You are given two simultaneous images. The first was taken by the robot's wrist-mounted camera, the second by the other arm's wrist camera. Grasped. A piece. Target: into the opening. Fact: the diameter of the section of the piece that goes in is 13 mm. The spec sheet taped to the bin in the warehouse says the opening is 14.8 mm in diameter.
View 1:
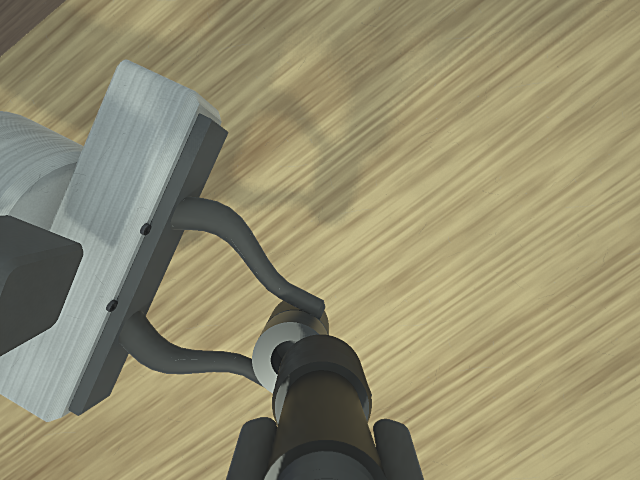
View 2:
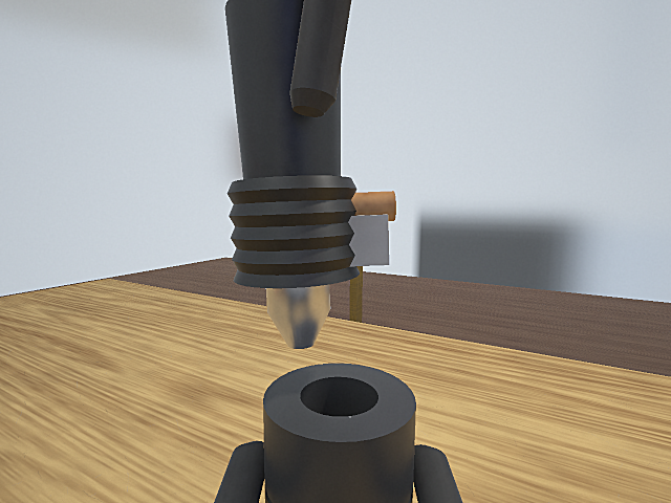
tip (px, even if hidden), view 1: x=320, y=358
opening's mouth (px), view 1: x=290, y=360
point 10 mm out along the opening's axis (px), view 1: x=288, y=372
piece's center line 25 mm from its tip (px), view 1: x=321, y=392
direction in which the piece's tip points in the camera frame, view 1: [0.00, -0.04, 1.00]
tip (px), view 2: x=301, y=344
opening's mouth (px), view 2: x=339, y=394
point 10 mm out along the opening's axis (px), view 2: x=339, y=344
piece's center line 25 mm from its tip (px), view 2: x=294, y=224
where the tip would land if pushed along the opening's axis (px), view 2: x=301, y=374
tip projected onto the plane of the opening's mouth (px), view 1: x=320, y=350

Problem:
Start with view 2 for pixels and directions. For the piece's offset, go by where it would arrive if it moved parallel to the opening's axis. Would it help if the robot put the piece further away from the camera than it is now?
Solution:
No

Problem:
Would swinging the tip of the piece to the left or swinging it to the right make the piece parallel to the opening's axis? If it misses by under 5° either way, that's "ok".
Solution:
ok

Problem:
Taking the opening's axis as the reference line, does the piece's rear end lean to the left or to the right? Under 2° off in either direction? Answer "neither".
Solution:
left

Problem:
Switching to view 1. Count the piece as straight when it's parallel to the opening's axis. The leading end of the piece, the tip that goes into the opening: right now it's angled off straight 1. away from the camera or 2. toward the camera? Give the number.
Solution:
1

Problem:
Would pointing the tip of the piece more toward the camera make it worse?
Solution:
No

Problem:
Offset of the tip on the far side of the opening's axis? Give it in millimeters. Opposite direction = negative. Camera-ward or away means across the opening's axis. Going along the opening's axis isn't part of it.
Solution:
-5.1

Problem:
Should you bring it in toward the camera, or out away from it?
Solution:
Out away from it
